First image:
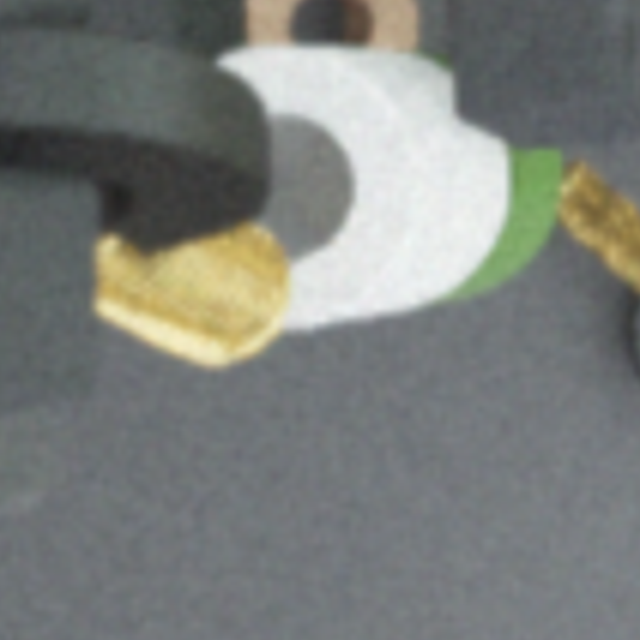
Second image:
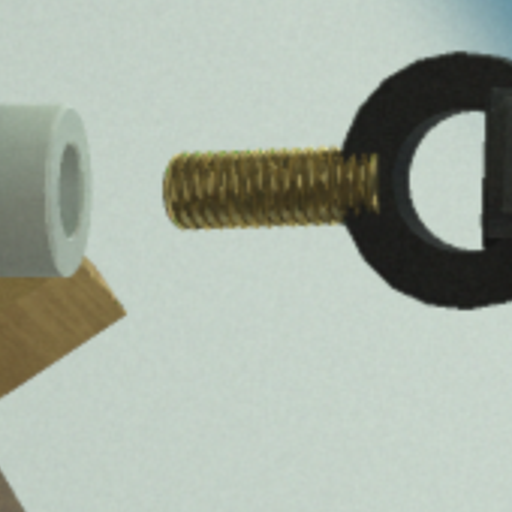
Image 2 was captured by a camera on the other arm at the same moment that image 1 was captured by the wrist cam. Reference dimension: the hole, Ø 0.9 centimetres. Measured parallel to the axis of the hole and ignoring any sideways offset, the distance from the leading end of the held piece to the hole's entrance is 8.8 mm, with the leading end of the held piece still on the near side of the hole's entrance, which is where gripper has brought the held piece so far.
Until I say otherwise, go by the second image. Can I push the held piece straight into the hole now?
Not yet. Swing the held piece's rear end 2 degrees toward the bottom of the picture and 16 degrees further from the camera, pivoting on its leading end. Move the held piece 6 mm nearer to the camera. Then slide it straight in.
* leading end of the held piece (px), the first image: [223, 294]
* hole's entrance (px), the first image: [275, 187]
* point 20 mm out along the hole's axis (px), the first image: [123, 198]
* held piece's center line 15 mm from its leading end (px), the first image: [108, 228]
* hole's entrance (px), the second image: [72, 190]
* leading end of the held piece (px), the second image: [180, 191]
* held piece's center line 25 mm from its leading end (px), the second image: [424, 182]
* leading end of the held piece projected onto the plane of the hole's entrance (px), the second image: [86, 191]
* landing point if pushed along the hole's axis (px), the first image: [285, 284]
